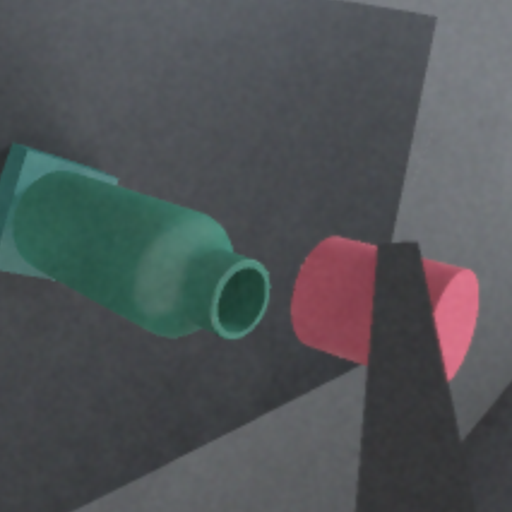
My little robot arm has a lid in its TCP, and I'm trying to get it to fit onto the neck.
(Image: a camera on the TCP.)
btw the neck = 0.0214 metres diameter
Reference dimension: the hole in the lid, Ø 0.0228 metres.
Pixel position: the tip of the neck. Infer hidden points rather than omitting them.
(242, 300)
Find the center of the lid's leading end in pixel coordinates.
(324, 291)
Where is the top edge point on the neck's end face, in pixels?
(257, 263)
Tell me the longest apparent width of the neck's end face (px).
81 px
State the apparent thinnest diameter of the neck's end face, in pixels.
51 px
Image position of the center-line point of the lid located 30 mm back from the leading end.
(445, 327)
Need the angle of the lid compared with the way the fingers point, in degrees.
59°
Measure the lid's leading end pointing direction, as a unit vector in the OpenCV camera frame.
[-0.86, -0.26, 0.44]
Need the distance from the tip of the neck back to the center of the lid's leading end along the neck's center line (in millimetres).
26.6 mm
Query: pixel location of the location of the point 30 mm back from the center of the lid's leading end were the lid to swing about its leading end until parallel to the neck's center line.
(440, 334)
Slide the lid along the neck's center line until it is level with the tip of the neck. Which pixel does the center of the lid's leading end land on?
(241, 260)
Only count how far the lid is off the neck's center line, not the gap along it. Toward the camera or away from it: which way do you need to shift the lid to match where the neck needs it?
Away
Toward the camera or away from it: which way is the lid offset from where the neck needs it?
Toward
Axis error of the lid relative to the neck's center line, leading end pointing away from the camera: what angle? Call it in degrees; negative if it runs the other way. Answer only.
-2
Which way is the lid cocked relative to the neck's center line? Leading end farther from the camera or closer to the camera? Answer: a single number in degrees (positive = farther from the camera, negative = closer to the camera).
-2
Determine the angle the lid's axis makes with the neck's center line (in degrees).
4°
